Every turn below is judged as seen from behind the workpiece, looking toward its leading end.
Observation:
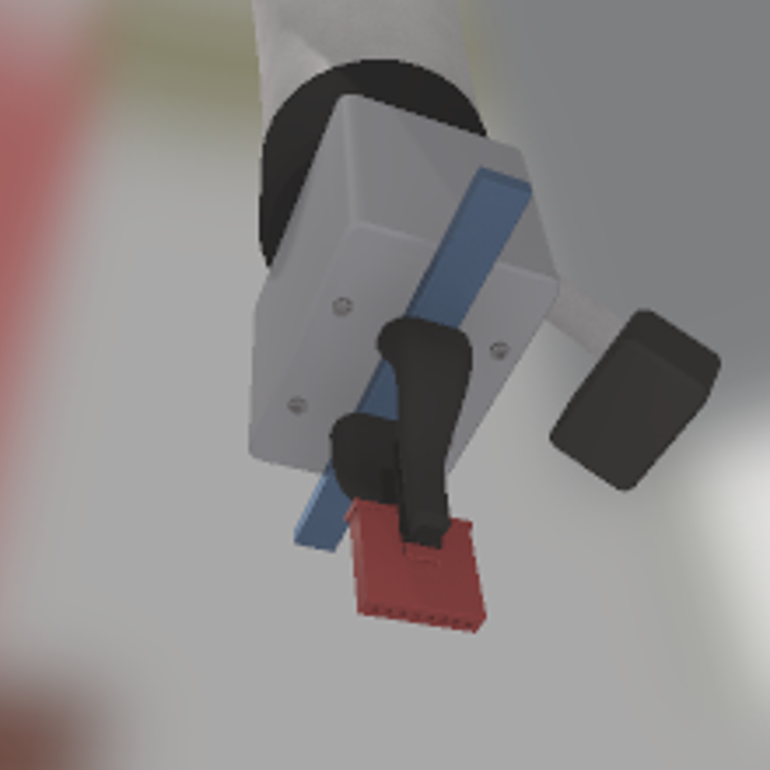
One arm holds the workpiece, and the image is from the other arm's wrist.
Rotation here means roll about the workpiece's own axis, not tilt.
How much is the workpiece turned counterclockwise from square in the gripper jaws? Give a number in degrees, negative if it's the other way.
0
